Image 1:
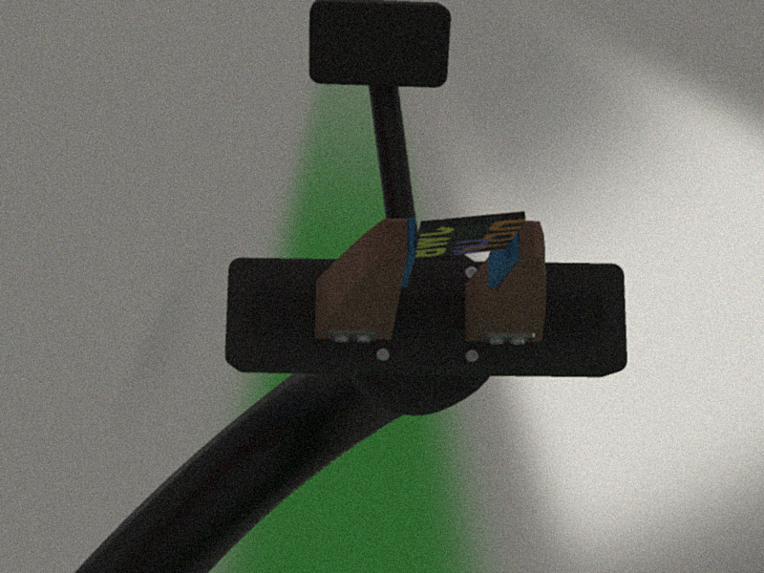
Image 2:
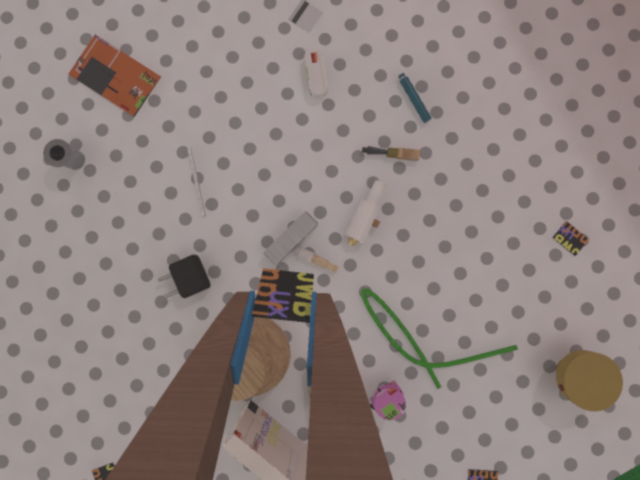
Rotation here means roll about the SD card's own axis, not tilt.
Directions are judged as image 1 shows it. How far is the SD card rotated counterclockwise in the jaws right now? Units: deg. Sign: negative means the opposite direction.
7
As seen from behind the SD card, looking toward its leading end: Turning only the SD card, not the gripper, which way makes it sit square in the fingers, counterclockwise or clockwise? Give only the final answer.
counterclockwise
